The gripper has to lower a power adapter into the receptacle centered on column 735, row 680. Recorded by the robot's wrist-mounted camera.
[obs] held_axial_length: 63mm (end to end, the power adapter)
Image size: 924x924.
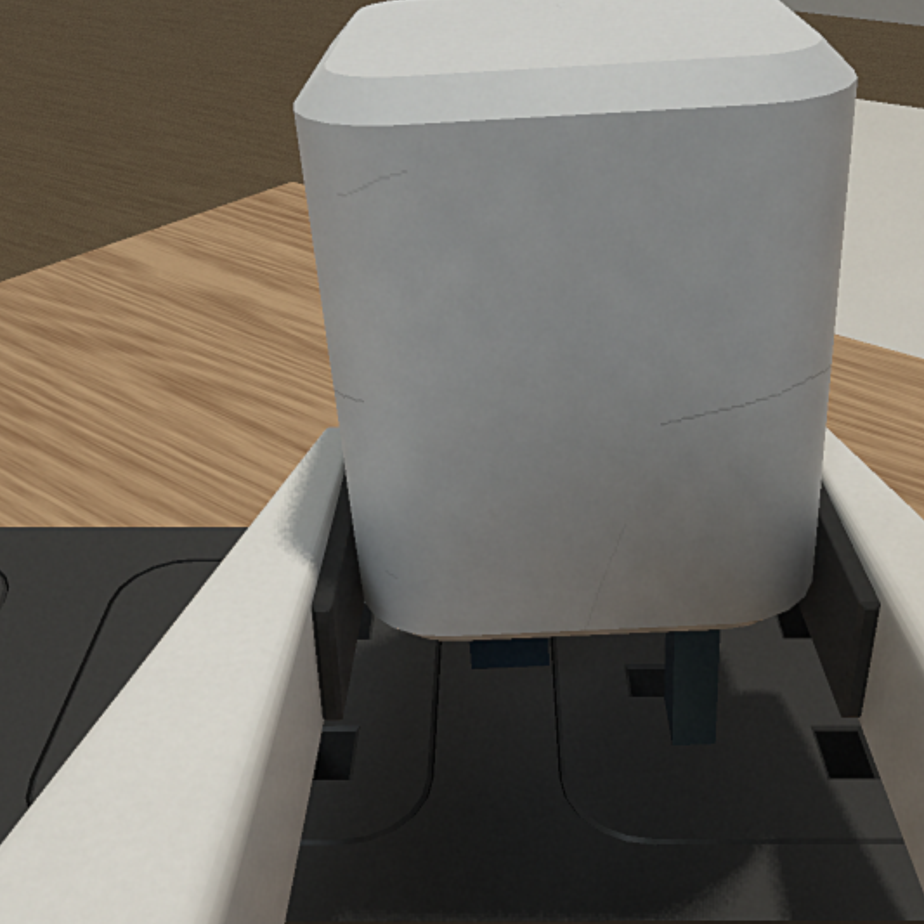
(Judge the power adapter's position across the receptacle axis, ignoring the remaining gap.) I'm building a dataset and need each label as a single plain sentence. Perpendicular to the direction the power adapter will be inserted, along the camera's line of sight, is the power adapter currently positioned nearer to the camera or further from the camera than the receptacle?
It is positioned nearer to the camera.
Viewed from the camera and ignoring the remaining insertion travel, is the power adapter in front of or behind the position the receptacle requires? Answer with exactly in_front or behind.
in_front
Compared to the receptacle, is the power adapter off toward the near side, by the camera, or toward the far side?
Toward the near side, 9.3 mm.
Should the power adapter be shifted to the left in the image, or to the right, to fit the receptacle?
It should be shifted to the right.
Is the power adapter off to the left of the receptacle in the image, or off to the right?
It's off to the left.
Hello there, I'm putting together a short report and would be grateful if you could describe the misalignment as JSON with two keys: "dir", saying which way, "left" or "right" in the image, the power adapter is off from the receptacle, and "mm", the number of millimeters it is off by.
{"dir": "left", "mm": 16.4}
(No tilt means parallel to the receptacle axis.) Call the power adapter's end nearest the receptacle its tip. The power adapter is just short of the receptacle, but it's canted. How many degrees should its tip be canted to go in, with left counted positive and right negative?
+4°
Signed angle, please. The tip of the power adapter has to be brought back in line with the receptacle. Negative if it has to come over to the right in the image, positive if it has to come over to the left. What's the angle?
4°
